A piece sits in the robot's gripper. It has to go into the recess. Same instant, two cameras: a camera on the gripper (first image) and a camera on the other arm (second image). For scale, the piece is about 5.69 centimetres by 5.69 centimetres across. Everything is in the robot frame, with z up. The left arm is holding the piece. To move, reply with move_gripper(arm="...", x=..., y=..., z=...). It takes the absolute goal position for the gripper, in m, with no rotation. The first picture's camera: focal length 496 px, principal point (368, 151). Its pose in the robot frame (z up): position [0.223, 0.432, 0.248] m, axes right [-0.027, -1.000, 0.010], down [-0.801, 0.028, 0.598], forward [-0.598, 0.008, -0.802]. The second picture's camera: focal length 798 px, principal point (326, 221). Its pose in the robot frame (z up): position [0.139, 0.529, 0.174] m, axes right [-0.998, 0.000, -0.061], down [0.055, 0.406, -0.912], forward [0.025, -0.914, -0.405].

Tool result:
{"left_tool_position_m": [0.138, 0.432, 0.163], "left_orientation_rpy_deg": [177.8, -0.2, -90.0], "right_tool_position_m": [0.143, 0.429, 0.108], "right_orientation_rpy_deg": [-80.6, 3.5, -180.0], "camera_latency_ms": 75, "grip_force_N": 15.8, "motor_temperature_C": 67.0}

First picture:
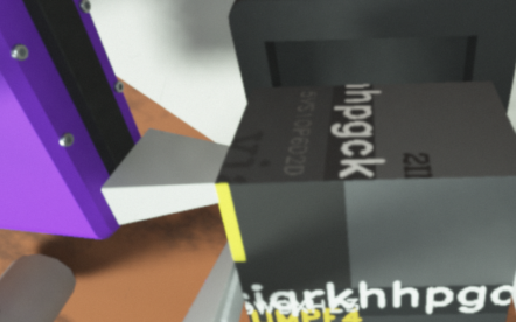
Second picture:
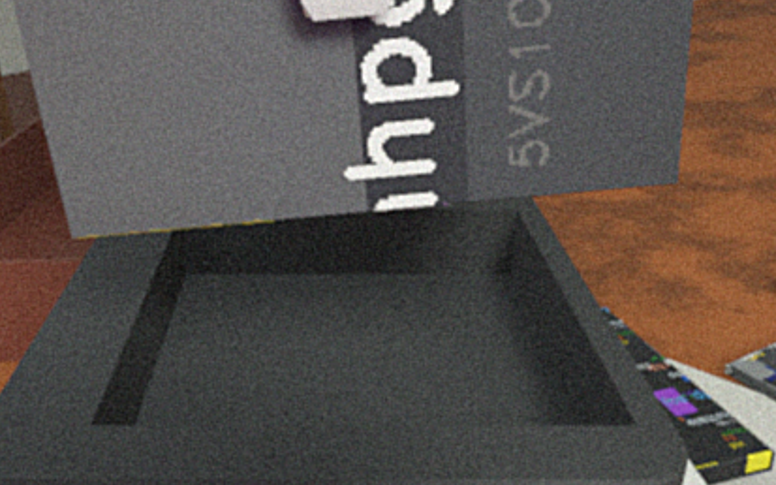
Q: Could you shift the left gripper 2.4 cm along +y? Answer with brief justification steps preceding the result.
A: Now at [0.138, 0.432, 0.163]
Move by [0.000, 0.024, 0.000]
x: 0.138 + 0.000 = 0.138
y: 0.432 + 0.024 = 0.456
z: 0.163 + 0.000 = 0.163
Answer: move_gripper(arm="left", x=0.138, y=0.456, z=0.163)

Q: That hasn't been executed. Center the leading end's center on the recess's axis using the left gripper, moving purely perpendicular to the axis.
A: move_gripper(arm="left", x=0.138, y=0.432, z=0.163)

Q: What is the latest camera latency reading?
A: 75 ms
